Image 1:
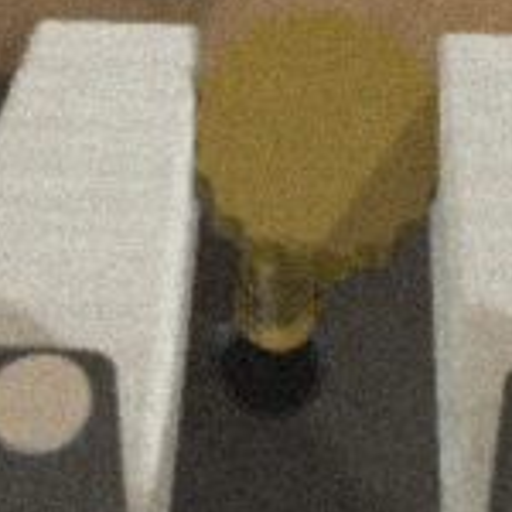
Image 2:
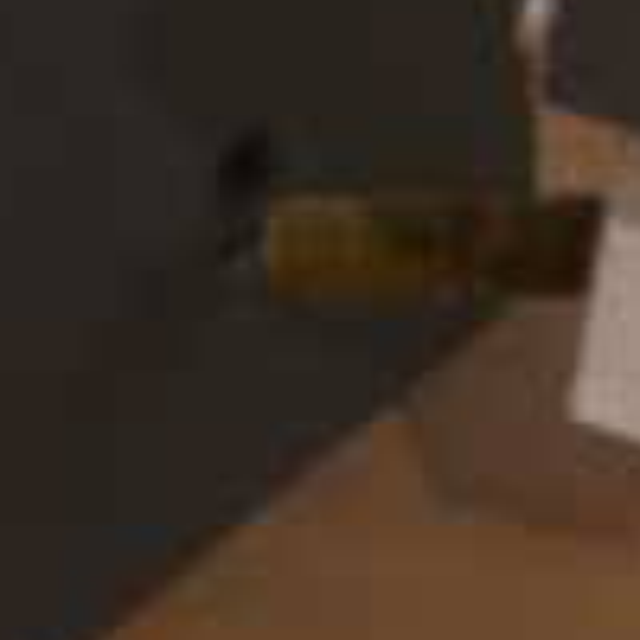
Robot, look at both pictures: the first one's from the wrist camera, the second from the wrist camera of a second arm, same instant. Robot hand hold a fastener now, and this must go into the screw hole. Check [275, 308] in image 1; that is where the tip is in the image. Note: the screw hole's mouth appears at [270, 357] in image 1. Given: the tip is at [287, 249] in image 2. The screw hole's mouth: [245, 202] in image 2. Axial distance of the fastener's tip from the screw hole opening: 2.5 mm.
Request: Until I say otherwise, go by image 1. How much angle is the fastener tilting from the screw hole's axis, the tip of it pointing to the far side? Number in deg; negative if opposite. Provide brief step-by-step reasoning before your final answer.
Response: If it were straight, the fastener would be seen about 24° from end-on
It's seen about 16° from end-on
Its tail end leans 24 - 16 = 8° to the near side, so its tip points to the far side
=> 8

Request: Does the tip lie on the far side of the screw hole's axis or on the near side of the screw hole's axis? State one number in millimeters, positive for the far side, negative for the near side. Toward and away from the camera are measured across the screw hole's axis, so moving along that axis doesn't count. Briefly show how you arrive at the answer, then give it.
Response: Image 1: tip at [275, 308], screw hole at [270, 357]
Image 2: tip at [287, 249], screw hole at [245, 202]
Let g be the gap along the axis, d the offset away from image 1's camera, and s the offset to the right in image 1
s ≈ -0.4 mm
In image 1 it looks 3.3 mm out along the axis: 0.38 g + 0.93 d = 3.3
In image 2 it looks 2.7 mm out along the axis: 0.9 g + 0.12 d - 0.42 s = 2.7
Solving: g = 2.5 mm, d = 2.5 mm
=> 2.5
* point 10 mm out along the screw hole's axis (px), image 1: [283, 298]
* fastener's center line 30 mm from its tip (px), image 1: [313, 156]
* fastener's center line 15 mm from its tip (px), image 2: [528, 246]
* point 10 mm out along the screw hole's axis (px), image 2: [405, 222]
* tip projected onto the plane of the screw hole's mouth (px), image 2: [248, 244]
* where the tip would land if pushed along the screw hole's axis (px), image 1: [272, 322]
